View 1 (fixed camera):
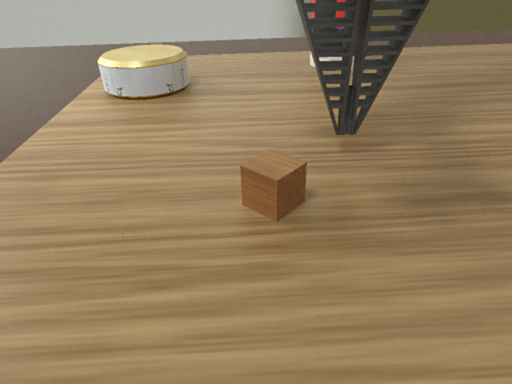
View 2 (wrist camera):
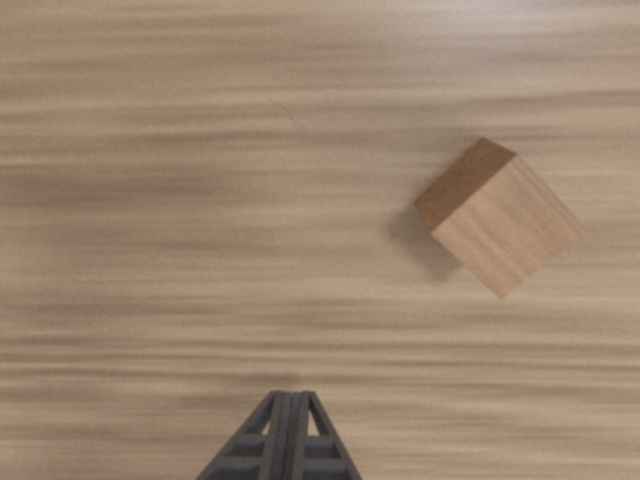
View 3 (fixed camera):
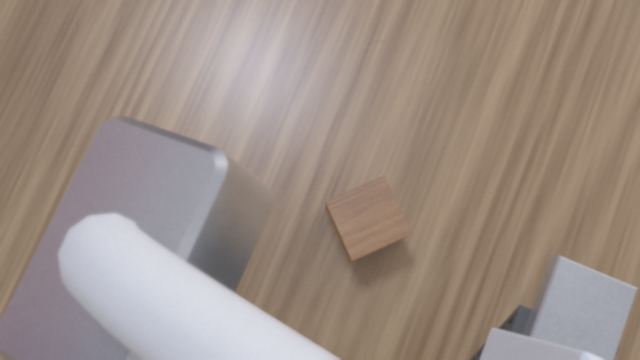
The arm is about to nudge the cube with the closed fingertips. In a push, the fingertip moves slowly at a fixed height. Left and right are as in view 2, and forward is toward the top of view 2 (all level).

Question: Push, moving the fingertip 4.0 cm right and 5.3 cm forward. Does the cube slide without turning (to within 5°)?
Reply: No.

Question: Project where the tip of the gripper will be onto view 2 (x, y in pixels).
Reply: (463, 216)
